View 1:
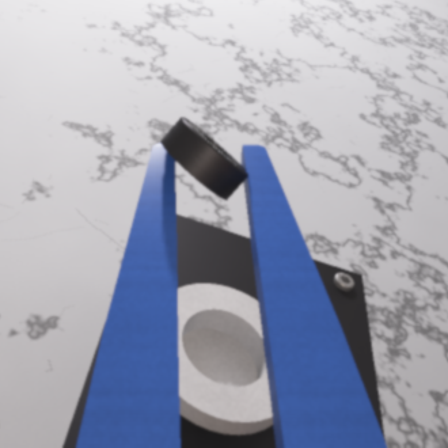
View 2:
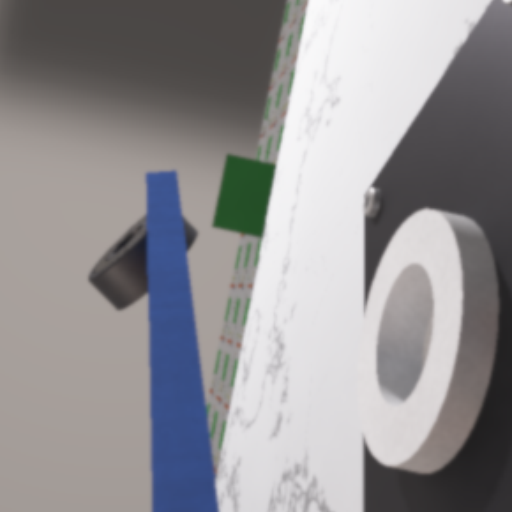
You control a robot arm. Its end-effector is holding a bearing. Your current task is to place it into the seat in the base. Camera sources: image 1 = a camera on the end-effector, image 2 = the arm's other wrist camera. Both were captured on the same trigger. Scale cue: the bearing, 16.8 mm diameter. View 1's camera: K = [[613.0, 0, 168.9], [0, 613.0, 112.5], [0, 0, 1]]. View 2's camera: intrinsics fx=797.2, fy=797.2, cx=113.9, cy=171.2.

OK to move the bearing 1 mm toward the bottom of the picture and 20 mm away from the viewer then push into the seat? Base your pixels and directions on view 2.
No. That move goes the wrong way. Tilt the bearing's back end 33 degrees toward the bottom of the picture and 9 degrees away from the viewer, pivoting on its leading end. Move the bearing 1 mm toward the bottom of the picture and 20 mm toward the viewer. Then guide it straight in.
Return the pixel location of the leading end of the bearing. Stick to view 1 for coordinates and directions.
x=193, y=170
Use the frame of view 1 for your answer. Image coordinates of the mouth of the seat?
x=225, y=345
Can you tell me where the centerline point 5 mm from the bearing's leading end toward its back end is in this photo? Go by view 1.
x=211, y=150
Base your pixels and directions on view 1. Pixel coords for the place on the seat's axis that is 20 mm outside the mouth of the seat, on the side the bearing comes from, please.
x=258, y=275
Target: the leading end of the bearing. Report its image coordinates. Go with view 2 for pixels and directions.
x=156, y=269
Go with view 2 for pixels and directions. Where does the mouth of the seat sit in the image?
x=402, y=333
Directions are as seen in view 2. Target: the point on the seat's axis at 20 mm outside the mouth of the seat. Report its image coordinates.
x=243, y=297
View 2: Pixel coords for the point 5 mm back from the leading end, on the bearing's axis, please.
x=133, y=245
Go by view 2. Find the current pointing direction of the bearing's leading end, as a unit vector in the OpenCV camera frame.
[0.69, 0.72, 0.06]
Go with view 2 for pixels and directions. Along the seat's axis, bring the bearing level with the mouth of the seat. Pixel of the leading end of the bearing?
x=354, y=314
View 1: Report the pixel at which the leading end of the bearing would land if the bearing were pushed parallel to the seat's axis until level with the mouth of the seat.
x=154, y=279
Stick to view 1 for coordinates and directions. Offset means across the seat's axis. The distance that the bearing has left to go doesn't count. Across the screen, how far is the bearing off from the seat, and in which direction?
18 mm to the left
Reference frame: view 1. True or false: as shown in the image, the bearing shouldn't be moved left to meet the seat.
True
